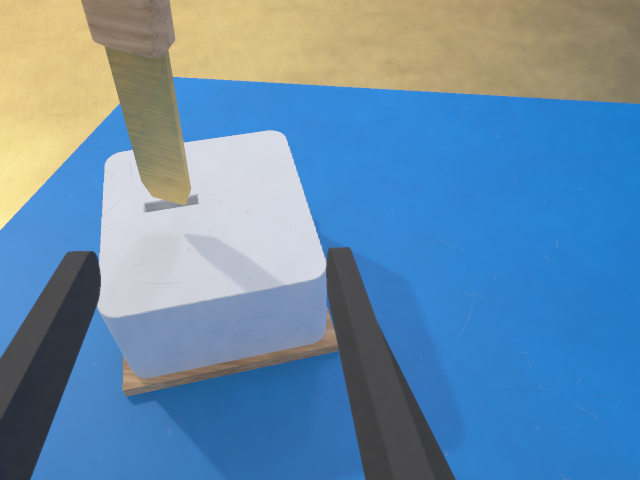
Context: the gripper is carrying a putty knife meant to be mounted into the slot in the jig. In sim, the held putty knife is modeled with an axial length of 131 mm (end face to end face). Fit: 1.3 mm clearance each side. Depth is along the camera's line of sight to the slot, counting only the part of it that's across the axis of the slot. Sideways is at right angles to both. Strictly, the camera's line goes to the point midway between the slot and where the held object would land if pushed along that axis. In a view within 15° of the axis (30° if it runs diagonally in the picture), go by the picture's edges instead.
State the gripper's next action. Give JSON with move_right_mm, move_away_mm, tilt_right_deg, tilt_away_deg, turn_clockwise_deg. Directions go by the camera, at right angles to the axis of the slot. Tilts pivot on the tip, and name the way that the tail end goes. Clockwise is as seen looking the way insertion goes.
{"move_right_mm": 0.3, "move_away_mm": 8.4, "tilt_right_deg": -3, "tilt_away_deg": 7, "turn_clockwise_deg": -28}
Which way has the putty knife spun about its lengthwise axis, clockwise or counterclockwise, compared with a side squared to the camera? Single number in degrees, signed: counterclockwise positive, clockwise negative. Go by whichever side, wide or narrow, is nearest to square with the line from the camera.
-33.5
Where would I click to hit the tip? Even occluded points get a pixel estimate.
(169, 200)
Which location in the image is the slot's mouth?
(171, 203)
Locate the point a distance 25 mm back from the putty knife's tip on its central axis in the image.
(158, 149)
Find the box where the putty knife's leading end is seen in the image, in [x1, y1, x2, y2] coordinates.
[152, 194, 186, 205]
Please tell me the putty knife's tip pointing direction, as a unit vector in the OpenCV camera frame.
[-0.09, 0.60, 0.80]
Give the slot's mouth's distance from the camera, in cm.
21.1 cm
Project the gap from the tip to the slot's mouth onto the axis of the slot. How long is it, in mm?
9.2 mm
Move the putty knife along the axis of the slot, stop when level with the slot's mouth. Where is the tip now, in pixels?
(174, 217)
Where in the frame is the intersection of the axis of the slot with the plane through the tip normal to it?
(166, 185)
